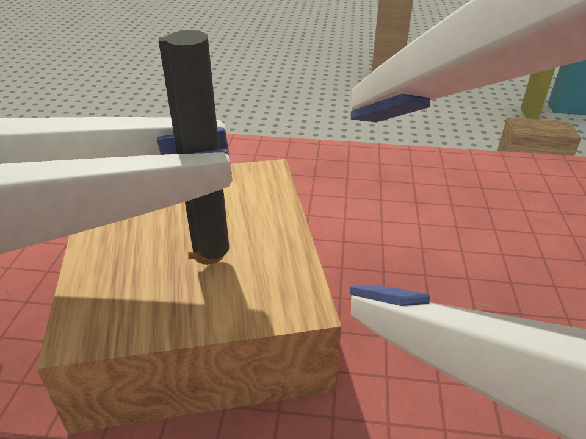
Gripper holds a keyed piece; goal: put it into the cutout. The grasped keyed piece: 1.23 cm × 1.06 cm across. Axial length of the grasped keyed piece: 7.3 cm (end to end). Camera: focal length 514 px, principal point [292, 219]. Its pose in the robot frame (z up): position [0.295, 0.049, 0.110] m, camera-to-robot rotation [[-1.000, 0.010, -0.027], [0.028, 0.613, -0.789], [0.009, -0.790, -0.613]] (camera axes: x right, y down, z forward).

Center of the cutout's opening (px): [209, 253]
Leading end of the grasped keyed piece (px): [213, 248]
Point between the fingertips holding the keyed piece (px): [228, 151]
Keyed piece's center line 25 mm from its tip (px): [206, 189]
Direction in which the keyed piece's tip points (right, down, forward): [0.00, 0.77, 0.64]
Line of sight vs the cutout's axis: 49°
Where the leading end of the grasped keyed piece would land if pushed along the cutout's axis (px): [215, 261]
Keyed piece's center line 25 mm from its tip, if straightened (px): [206, 187]

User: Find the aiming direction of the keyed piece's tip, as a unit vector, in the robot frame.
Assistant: [-0.01, -0.03, -1.00]

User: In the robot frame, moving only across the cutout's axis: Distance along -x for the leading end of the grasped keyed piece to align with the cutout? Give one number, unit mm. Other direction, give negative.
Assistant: -2.6

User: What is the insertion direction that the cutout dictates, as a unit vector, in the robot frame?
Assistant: [0.00, 0.00, -1.00]

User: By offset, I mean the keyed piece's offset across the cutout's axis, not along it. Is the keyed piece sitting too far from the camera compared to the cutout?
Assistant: No

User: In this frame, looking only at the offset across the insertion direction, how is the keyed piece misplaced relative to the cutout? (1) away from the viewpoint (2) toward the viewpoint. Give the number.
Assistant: 2

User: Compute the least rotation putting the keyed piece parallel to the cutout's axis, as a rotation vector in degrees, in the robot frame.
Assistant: [2, 0, 0]

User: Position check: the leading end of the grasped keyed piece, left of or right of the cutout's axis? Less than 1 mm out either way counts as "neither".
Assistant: Right

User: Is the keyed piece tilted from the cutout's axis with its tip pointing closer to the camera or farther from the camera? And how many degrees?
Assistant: 2° farther

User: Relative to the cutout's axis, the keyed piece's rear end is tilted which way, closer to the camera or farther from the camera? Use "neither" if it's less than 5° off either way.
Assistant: neither
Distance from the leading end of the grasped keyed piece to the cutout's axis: 5.1 mm
